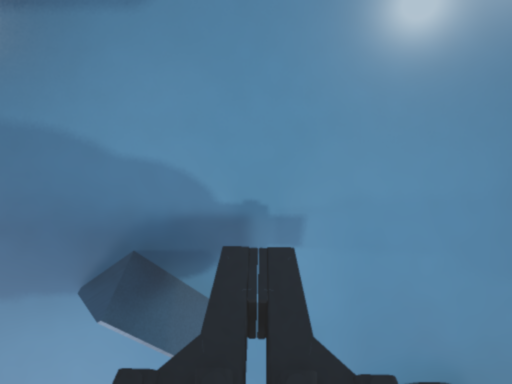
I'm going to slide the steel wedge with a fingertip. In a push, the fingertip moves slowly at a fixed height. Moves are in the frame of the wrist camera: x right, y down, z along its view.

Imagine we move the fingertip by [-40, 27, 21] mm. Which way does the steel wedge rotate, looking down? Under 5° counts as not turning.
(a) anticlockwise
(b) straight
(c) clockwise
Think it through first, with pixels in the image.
The push goes from [258, 267] to [149, 324].
In the image, it goes mostly left.
The center of mass is at [149, 311]. Projected to the push's height, it's at [143, 327].
The push's line passes through the center of mass.
Pushing left, through the center of mass, slides it with almost no turn.
Answer: b
